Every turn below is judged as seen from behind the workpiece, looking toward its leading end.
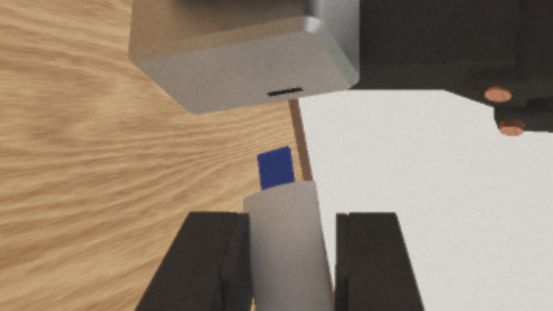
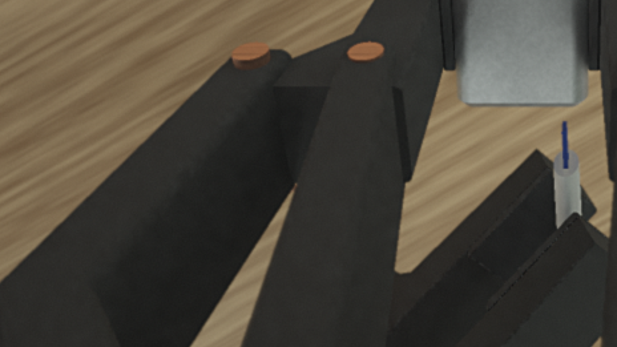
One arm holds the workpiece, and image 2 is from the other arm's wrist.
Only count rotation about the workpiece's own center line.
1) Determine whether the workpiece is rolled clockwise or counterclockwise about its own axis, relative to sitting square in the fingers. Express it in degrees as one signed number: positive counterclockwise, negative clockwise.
20.8

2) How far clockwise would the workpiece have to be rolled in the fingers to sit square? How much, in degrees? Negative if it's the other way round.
20.8
